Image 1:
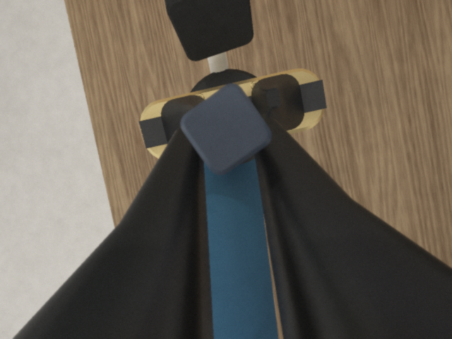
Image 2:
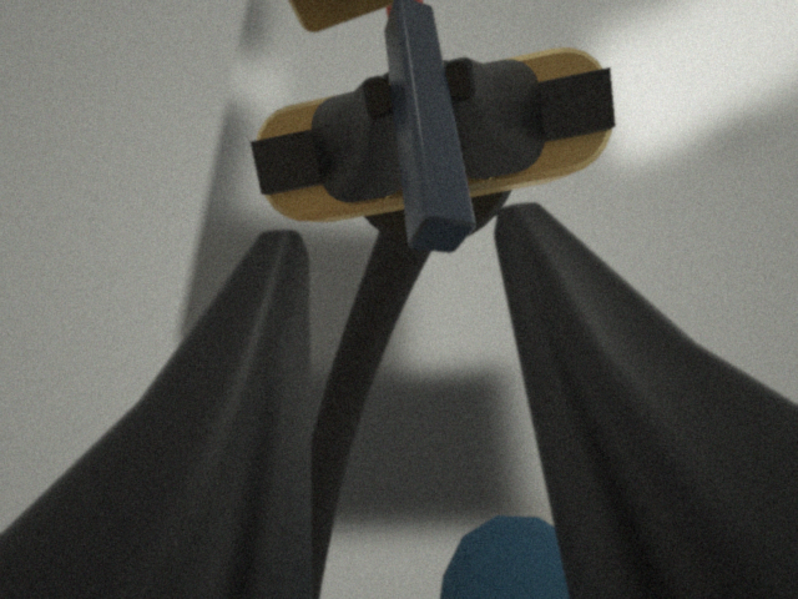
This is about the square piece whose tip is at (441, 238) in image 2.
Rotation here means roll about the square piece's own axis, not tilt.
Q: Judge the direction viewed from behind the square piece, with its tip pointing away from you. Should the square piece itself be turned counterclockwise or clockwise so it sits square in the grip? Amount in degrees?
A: Clockwise, 29°
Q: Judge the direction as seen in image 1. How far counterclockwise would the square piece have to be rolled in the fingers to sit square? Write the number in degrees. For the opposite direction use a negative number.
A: -29
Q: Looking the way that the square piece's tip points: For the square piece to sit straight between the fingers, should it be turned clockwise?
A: Yes
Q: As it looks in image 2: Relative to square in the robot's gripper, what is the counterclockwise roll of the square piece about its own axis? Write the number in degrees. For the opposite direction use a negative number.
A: -29
